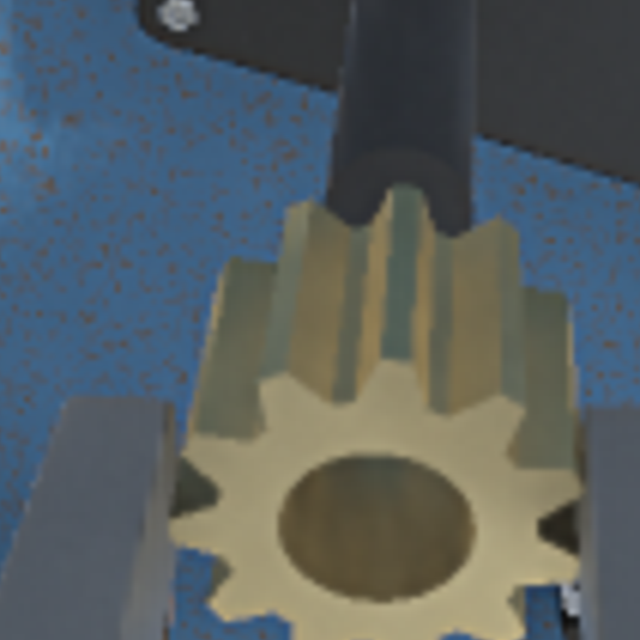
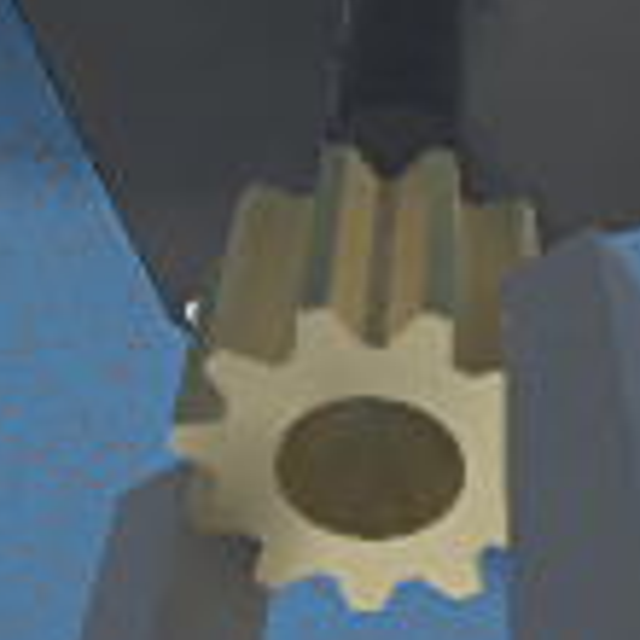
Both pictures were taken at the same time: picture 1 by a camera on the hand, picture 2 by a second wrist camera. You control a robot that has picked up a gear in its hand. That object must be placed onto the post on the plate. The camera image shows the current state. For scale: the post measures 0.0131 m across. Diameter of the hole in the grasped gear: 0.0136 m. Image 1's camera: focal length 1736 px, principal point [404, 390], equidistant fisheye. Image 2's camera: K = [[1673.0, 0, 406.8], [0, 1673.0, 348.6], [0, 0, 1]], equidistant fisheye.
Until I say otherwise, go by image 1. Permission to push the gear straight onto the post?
Yes. It's lined up and straight, so slide it straight on.
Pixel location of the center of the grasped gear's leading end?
[389, 346]
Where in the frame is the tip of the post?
[398, 214]
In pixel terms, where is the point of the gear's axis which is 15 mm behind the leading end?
[380, 472]
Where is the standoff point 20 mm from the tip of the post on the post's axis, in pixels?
[388, 351]
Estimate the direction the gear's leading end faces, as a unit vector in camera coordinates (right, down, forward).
[0.04, -0.61, 0.79]
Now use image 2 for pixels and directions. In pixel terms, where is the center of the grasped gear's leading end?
[383, 295]
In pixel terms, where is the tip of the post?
[394, 167]
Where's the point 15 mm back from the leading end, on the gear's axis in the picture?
[374, 415]
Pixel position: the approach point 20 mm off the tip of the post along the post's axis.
[383, 298]
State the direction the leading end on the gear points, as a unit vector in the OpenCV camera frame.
[0.04, -0.61, 0.79]
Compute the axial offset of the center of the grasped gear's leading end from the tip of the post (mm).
19
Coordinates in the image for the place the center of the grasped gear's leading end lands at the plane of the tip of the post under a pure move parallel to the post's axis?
[394, 168]
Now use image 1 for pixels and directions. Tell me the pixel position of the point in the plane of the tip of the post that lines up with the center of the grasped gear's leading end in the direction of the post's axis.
[398, 213]
